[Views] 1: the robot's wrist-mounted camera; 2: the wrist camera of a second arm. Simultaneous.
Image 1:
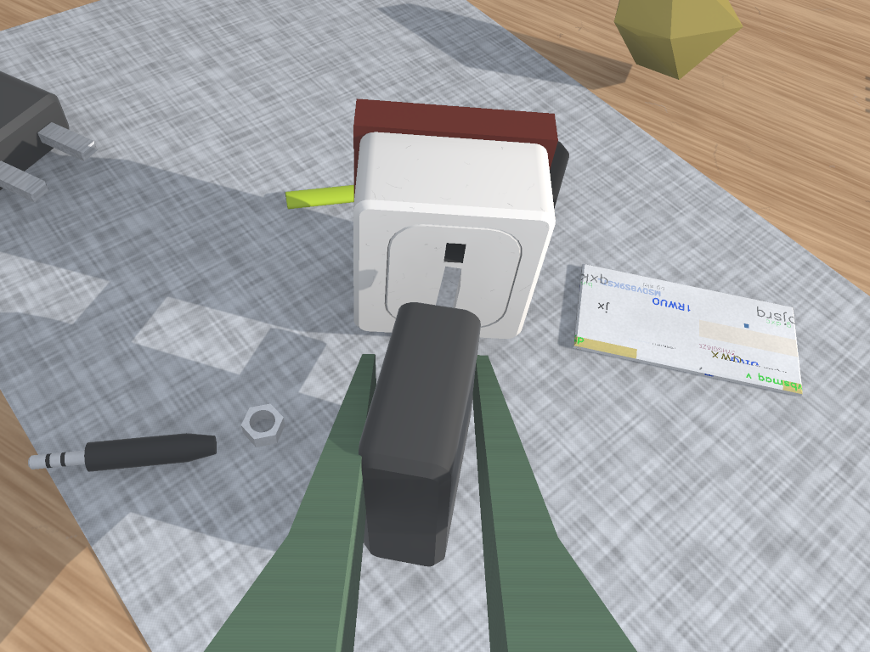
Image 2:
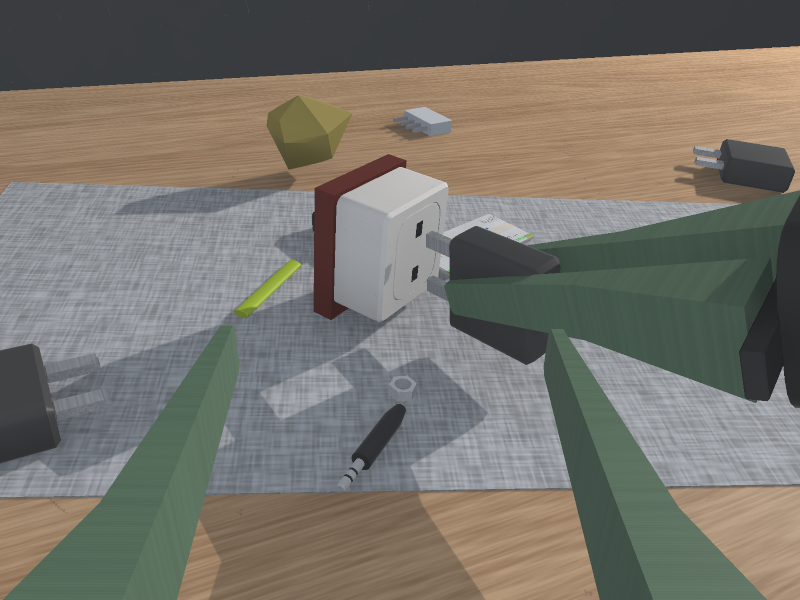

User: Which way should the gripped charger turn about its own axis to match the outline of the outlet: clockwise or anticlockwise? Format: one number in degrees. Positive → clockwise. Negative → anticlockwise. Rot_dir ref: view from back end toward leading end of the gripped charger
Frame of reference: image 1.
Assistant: 4
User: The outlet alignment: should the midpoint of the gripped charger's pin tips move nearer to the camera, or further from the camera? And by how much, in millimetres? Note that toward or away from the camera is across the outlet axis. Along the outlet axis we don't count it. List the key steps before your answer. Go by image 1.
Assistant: Image 1: leading end at (451, 305), outlet at (450, 281)
Image 2: leading end at (428, 261), outlet at (417, 251)
Let g be the gap along the axis, d the offset away from image 1's camera, and s the offset to the right in image 1
s ≈ 0.2 mm
In image 1 it looks 6.3 mm out along the axis: 0.78 g + 0.63 d = 6.3
In image 2 it looks 1.8 mm across the axis (down is positive): 0.77 d - 0.63 s = 1.8
Solving: g = 6.1 mm, d = 2.5 mm
So: 2.5 mm nearer
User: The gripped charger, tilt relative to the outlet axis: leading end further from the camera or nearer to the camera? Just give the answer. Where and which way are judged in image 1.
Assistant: Further
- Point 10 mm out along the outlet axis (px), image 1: (450, 311)
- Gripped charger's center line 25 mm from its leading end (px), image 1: (433, 382)
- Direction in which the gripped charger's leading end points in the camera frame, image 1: [0.18, -0.74, 0.65]
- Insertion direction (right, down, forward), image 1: [0.01, -0.81, 0.58]
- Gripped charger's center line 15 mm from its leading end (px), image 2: (454, 272)
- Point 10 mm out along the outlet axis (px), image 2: (436, 259)
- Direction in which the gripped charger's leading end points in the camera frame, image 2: [-0.70, -0.36, 0.61]
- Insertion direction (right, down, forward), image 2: [-0.81, -0.37, 0.45]
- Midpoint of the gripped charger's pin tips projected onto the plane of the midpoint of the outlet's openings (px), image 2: (417, 256)
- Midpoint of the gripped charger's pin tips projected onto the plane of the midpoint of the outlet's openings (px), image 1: (451, 286)
